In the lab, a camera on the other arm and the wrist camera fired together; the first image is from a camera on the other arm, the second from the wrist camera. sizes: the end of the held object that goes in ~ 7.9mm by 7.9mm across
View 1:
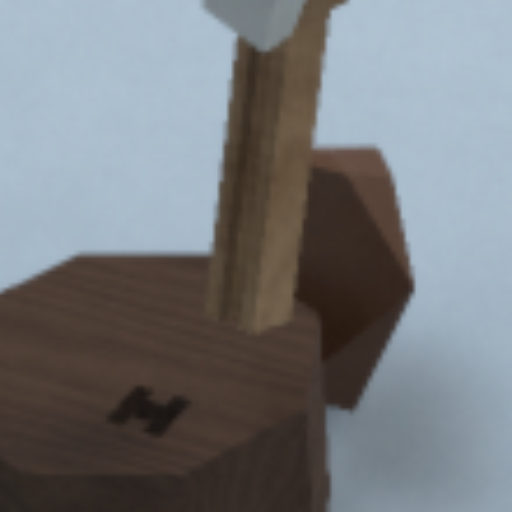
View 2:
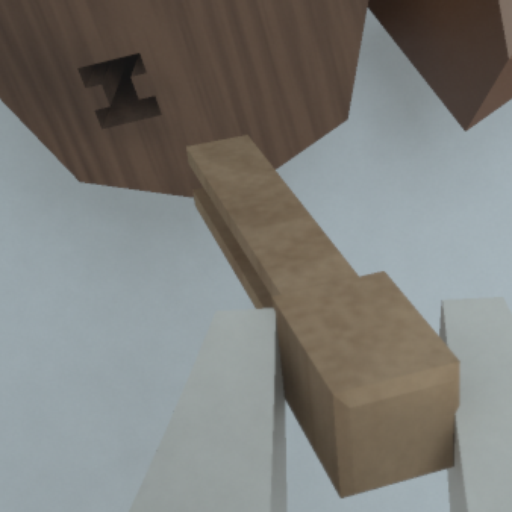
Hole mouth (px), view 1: [148, 410]
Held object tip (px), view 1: [247, 319]
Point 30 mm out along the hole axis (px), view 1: [125, 216]
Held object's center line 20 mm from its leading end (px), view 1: [265, 170]
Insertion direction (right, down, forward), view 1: [0.06, 0.77, 0.64]
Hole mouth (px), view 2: [120, 91]
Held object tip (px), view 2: [220, 170]
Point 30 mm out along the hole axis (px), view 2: [79, 201]
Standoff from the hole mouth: 9.6 mm
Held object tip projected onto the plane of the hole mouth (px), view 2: [225, 138]
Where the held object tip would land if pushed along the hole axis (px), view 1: [252, 379]
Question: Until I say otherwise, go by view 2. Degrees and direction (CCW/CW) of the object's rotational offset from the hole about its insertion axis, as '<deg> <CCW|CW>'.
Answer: 10 CW
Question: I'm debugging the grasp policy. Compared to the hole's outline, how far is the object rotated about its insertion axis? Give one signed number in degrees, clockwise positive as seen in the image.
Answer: 10°
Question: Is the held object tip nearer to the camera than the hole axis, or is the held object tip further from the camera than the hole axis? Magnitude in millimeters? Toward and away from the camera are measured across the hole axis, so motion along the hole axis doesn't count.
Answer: 1.6 mm further
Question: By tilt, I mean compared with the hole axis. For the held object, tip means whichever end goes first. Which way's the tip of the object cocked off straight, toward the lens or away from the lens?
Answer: Away
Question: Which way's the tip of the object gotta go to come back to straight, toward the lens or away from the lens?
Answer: Toward
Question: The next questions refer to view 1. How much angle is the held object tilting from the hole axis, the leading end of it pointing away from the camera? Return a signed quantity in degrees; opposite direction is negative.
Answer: -15
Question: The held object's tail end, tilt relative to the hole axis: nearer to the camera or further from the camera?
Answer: Further
